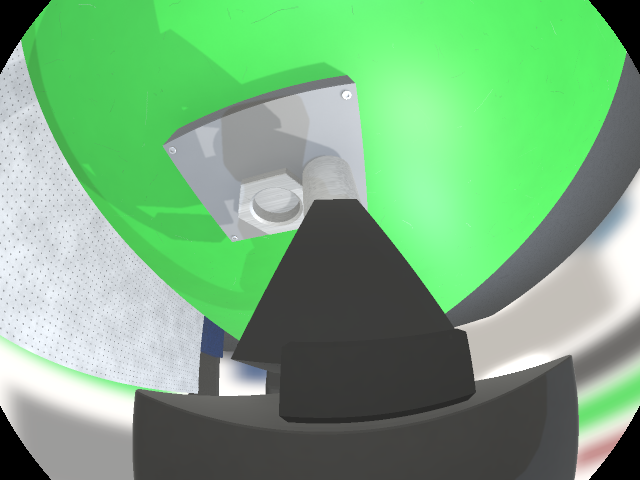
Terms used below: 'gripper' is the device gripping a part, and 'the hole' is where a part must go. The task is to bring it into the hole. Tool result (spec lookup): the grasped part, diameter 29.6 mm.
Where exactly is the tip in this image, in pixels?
(327, 176)
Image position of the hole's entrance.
(276, 208)
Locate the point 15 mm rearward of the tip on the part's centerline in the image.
(330, 193)
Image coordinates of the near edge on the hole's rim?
(273, 189)
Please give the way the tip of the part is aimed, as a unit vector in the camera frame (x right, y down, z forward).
[-0.08, -0.80, 0.59]
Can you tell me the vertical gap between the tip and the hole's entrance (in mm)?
1.4 mm
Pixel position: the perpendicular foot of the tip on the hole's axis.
(275, 209)
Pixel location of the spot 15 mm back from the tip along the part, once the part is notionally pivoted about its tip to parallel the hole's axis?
(330, 192)
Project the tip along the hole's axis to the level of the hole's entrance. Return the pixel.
(327, 175)
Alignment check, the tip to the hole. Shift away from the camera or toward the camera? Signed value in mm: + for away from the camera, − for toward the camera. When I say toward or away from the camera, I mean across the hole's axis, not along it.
26.5
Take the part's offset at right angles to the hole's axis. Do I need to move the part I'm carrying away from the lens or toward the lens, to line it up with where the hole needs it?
I need to move it away from the lens.
